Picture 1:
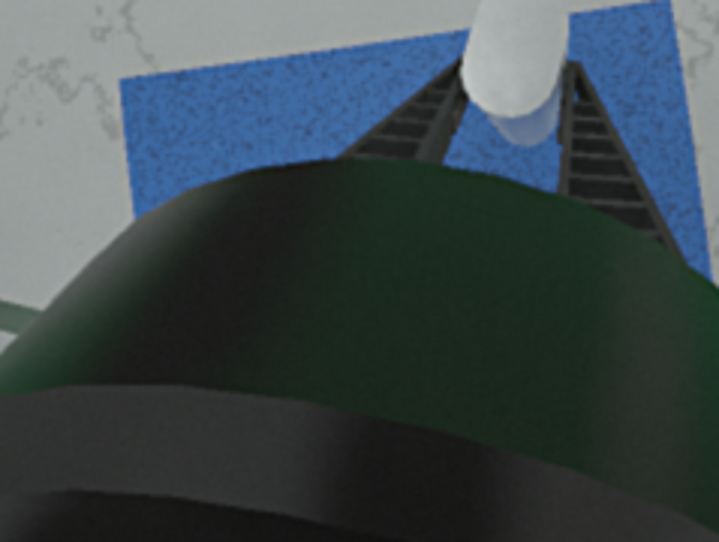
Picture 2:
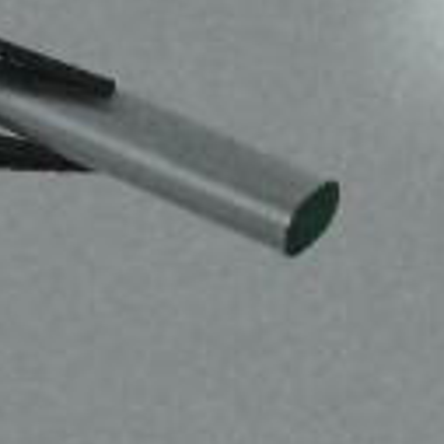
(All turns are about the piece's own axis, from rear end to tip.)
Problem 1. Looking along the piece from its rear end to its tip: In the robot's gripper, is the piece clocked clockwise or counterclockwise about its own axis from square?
clockwise
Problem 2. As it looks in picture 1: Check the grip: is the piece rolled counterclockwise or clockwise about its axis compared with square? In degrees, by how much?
clockwise, 10°
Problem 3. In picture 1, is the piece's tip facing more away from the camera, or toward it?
away
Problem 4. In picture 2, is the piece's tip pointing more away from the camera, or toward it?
toward
